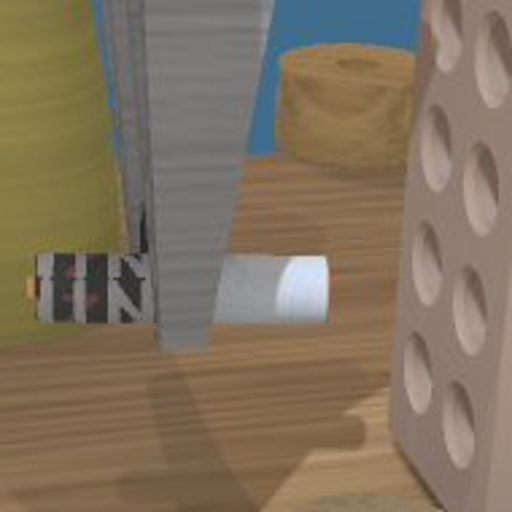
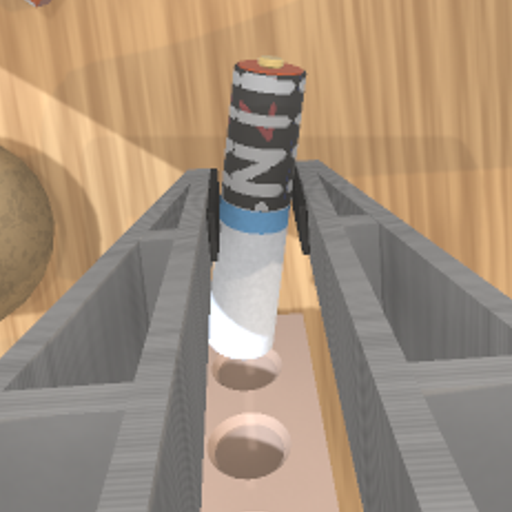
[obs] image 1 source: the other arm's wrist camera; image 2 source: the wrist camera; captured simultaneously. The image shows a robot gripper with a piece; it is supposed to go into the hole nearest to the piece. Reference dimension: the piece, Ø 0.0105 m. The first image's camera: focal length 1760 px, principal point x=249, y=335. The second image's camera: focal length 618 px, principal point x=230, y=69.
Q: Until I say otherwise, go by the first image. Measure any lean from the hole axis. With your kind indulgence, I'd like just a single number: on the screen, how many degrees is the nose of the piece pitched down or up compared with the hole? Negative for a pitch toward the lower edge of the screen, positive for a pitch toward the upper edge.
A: -4°

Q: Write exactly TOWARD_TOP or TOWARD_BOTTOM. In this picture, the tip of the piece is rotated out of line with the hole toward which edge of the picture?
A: TOWARD_BOTTOM

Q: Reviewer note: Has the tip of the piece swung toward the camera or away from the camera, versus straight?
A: The tip has swung 10° toward the camera.

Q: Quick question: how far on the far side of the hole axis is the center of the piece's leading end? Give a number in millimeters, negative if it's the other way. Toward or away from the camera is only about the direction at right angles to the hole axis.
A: 1.2
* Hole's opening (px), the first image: x=426, y=263
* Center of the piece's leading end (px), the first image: x=326, y=290
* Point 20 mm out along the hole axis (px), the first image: x=301, y=271
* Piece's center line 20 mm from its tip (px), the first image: x=195, y=289
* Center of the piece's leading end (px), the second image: x=239, y=339
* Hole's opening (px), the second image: x=249, y=443
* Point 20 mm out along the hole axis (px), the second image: x=238, y=329
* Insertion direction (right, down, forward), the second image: [0.08, 0.98, 0.19]
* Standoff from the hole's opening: 16.0 mm
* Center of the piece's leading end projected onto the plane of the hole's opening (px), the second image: x=247, y=427
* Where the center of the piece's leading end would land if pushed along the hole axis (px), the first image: x=425, y=284
